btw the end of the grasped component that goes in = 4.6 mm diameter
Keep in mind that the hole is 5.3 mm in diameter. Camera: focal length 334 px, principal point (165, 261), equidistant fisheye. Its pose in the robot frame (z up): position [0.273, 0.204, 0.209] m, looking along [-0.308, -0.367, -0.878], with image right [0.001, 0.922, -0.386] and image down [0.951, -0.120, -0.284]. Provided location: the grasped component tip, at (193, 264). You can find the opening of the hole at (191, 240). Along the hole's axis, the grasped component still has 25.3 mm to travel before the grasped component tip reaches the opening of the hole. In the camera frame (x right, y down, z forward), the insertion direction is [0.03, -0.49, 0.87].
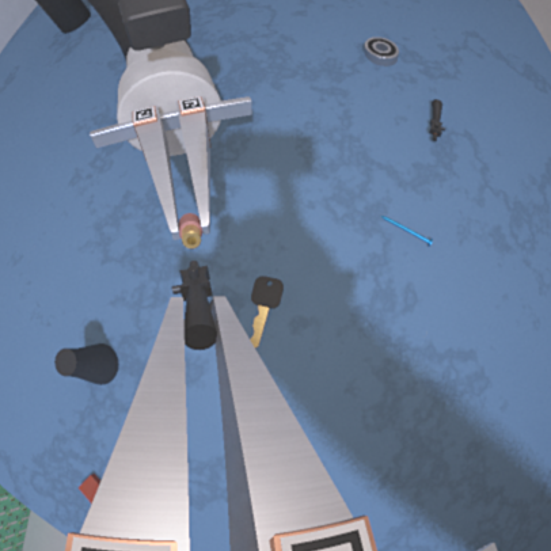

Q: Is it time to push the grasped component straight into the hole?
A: Yes. It's lined up and straight, so guide it straight in.
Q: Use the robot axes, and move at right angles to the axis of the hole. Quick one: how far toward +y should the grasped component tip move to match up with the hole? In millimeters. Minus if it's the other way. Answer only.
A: 0.0
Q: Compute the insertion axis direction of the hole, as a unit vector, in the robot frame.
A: [-0.73, -0.24, -0.64]
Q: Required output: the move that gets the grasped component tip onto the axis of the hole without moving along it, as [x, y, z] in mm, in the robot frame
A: [0.1, 0.0, -0.1]
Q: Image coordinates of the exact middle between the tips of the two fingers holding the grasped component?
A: (197, 305)
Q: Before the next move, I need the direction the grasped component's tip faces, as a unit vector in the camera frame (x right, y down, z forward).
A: [0.03, -0.49, 0.87]
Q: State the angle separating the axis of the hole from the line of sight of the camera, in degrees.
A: 26°
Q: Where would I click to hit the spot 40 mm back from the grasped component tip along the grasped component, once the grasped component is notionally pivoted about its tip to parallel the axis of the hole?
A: (199, 320)
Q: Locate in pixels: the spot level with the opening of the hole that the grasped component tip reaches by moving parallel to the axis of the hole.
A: (191, 240)
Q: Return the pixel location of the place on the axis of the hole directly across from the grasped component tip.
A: (194, 264)
